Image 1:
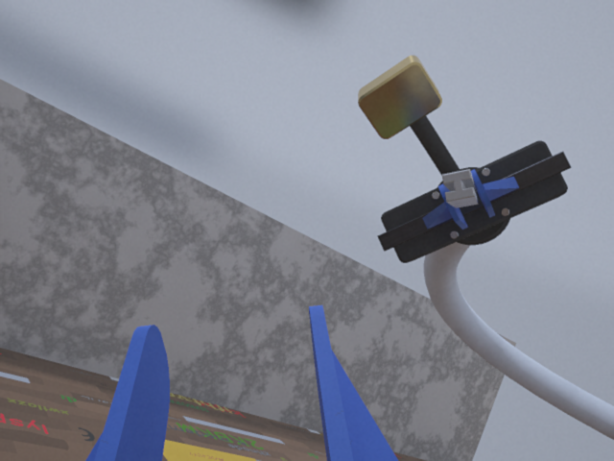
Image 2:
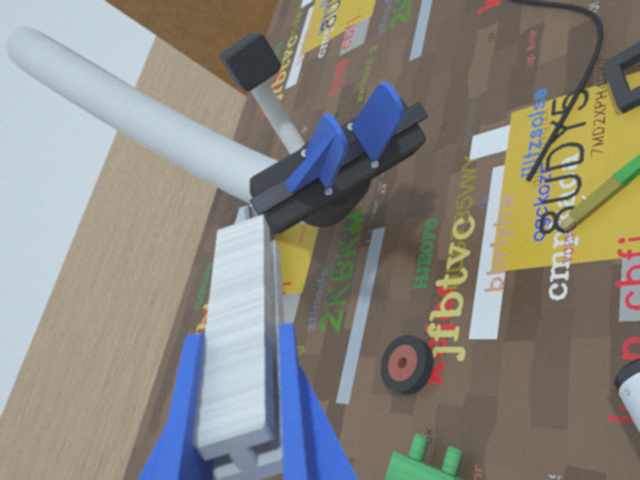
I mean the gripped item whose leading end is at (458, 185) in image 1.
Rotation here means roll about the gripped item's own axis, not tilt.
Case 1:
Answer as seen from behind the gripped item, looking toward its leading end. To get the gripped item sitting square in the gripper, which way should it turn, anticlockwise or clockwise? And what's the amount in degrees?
14 deg clockwise
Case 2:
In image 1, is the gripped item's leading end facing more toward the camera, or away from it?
Toward
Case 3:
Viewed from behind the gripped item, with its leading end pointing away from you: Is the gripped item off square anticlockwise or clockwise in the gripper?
Anticlockwise
